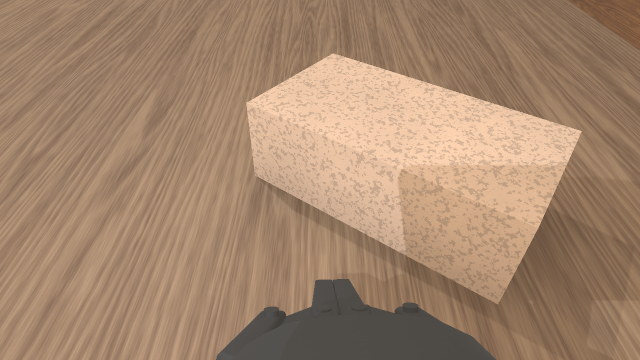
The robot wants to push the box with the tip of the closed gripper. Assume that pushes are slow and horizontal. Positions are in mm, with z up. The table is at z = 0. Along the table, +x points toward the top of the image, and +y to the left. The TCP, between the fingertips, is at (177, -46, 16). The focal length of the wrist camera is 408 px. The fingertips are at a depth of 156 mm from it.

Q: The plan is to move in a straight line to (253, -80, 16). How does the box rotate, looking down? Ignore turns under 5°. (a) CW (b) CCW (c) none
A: c
